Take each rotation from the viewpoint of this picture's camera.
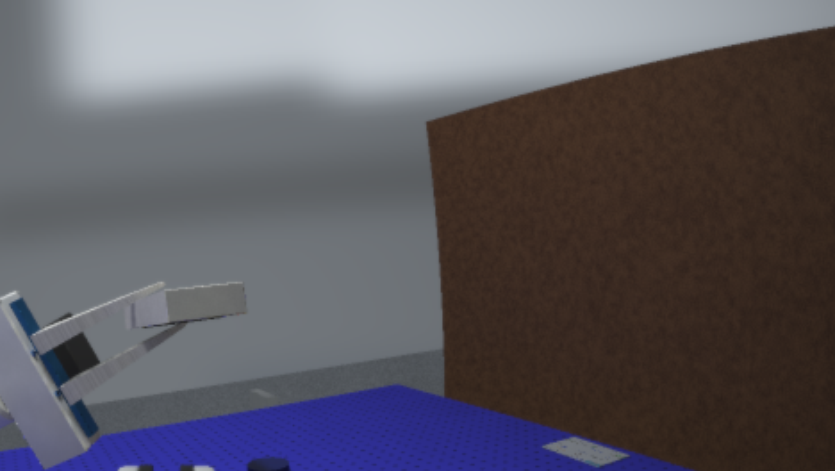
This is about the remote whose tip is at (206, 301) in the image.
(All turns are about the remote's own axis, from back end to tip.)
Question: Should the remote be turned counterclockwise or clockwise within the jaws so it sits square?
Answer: counterclockwise
